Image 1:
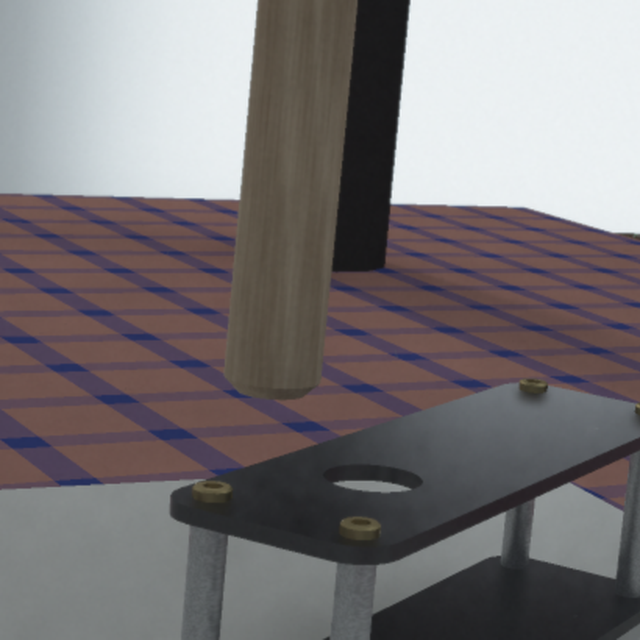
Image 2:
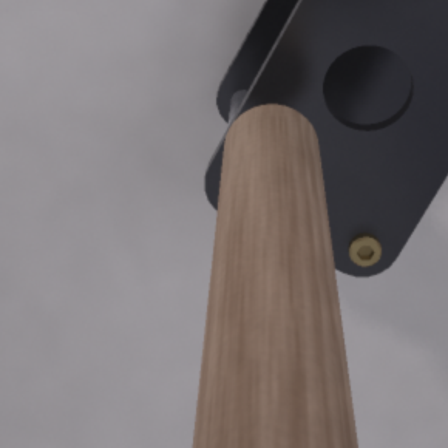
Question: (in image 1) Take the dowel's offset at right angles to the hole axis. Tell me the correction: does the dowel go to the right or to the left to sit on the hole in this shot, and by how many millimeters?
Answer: To the right, 14.9 millimeters
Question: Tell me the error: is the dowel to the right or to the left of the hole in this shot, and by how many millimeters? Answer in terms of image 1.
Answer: To the left, 14.9 millimeters
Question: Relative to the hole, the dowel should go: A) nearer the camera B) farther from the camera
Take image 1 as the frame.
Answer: B
